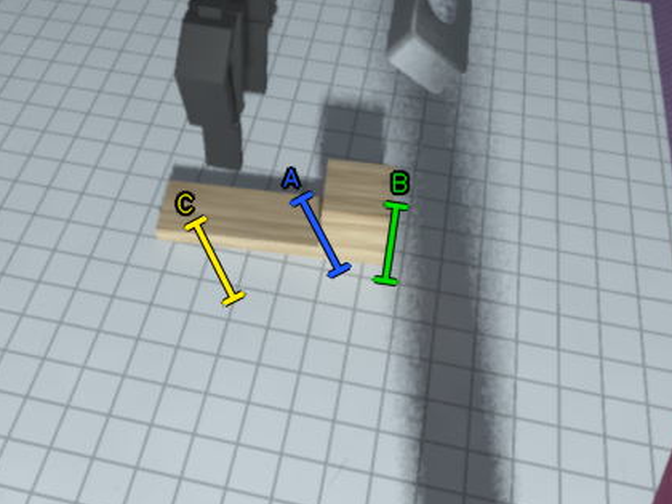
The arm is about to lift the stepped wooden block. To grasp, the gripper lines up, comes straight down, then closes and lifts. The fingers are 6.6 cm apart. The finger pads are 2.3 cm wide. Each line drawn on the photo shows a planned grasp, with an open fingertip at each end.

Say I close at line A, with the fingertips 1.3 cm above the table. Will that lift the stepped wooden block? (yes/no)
no
